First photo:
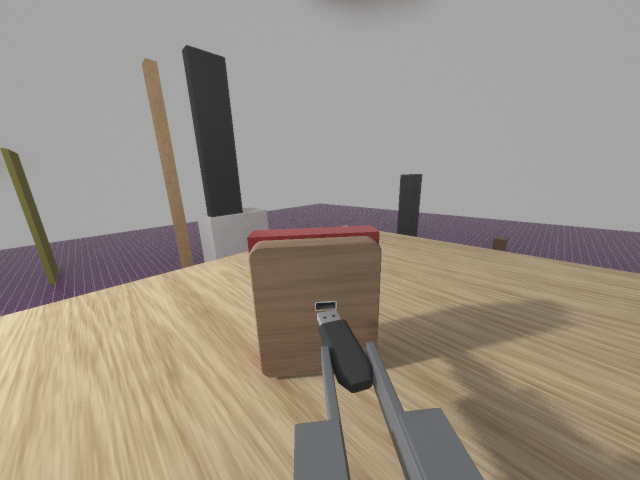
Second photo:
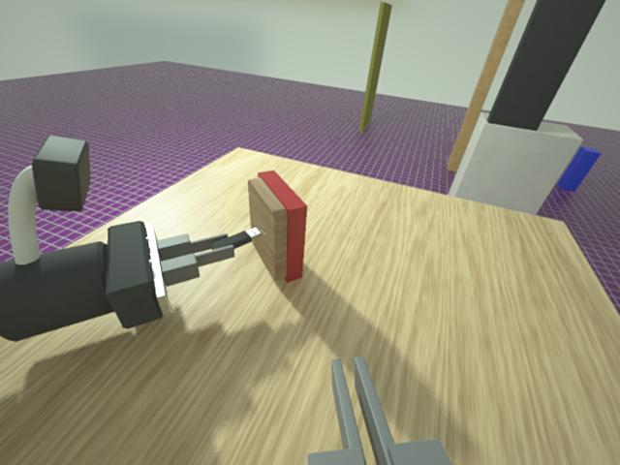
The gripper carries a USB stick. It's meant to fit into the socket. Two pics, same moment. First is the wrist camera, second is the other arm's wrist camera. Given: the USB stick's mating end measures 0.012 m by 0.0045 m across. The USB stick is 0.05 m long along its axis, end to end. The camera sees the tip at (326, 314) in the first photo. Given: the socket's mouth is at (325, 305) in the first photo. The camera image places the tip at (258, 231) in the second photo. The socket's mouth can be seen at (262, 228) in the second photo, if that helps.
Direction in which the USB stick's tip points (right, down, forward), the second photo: [0.78, -0.36, 0.51]
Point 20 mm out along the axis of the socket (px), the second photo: (244, 233)
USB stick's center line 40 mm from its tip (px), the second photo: (223, 246)
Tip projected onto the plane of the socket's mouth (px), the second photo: (262, 230)
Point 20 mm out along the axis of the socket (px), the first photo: (329, 325)

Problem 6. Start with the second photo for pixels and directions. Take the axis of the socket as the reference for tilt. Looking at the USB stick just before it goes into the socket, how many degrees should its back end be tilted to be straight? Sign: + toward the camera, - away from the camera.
-7°
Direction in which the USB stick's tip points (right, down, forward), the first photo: [-0.26, -0.29, 0.92]
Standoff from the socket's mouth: 0.0045 m

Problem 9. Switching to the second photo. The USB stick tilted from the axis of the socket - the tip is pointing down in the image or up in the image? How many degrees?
Up, 8°
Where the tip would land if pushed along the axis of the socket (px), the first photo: (325, 310)
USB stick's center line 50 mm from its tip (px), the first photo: (361, 386)

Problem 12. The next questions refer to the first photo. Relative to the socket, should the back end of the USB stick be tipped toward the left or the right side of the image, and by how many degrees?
Toward the left side, 10 degrees

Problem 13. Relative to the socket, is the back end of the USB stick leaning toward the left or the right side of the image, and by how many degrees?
Toward the right side, 10 degrees

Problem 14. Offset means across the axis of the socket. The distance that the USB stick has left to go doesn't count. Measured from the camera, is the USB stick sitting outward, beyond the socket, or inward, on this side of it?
Outward

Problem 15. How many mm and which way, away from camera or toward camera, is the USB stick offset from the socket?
2.9 mm away from the camera.
